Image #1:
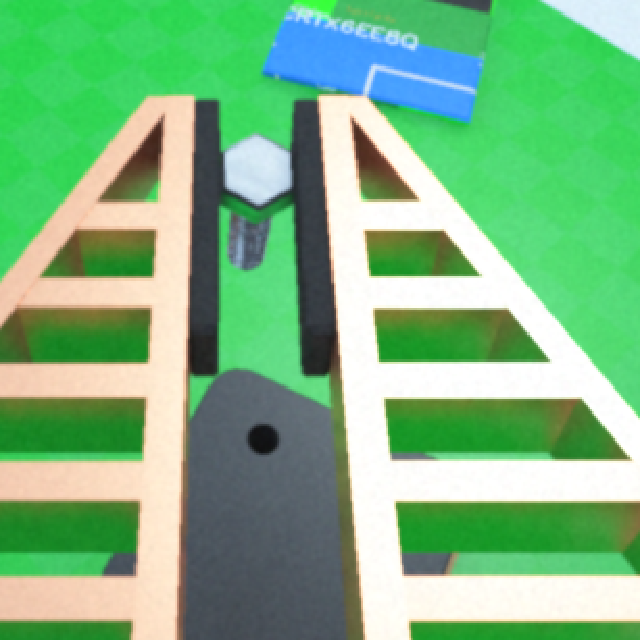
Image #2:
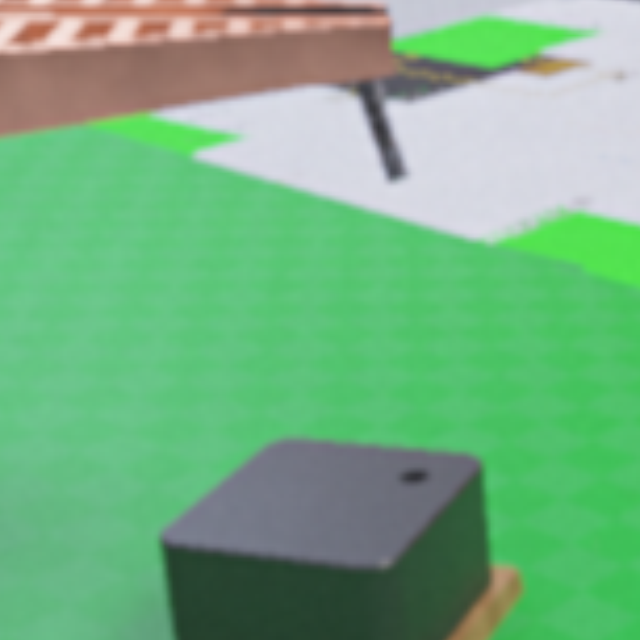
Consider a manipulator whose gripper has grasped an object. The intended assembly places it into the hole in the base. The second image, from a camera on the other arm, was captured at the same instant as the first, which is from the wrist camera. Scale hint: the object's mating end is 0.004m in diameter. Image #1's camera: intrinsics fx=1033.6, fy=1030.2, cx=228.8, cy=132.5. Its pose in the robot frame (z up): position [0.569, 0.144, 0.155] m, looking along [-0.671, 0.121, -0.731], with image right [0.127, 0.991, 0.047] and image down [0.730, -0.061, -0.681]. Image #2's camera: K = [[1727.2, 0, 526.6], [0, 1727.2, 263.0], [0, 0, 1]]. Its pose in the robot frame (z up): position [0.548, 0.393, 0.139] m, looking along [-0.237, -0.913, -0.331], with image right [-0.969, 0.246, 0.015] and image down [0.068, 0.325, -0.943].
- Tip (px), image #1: (246, 253)
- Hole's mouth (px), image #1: (263, 439)
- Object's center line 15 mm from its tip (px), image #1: (253, 202)
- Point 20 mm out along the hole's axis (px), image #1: (268, 375)
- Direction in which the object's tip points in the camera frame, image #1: [-0.03, 0.42, 0.91]
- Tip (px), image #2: (398, 179)
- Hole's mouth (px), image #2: (414, 476)
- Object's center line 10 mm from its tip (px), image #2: (376, 115)
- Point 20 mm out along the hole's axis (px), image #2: (402, 351)
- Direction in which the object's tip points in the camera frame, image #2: [0.30, 0.89, 0.34]
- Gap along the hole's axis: 45.1 mm
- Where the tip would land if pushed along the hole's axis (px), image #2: (425, 466)
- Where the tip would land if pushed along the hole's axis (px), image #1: (240, 425)
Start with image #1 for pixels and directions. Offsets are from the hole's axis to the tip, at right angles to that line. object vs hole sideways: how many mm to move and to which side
3.3 mm, right
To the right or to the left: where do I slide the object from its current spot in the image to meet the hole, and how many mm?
To the right, 3.3 mm
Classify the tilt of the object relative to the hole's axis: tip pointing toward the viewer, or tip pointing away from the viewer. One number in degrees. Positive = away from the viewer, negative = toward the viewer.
+14
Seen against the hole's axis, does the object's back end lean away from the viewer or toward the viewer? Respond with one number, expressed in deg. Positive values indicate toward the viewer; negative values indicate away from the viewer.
+14
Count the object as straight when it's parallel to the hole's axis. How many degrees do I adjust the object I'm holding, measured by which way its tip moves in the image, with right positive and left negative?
2°
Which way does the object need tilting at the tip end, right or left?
Right
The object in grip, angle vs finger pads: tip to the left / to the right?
Left
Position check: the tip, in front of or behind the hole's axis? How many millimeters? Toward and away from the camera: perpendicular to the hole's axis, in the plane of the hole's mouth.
1.7 mm behind
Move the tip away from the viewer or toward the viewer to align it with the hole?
Toward
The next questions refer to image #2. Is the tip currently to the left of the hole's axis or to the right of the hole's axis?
Right
